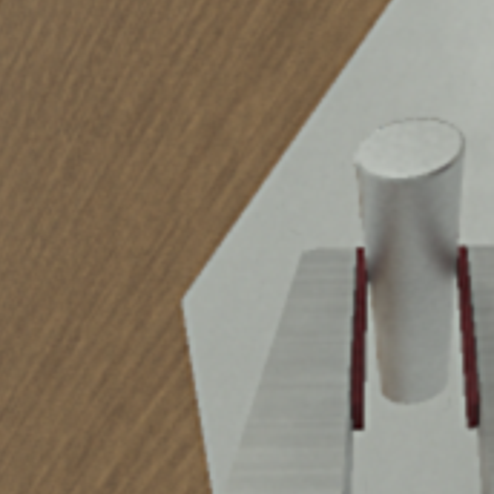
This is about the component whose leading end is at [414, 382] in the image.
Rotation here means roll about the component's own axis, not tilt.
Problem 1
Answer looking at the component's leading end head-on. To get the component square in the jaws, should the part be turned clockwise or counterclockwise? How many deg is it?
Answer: 12.8° counterclockwise
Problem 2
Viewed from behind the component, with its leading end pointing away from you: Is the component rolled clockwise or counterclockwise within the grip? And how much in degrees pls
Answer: 12.8° counterclockwise
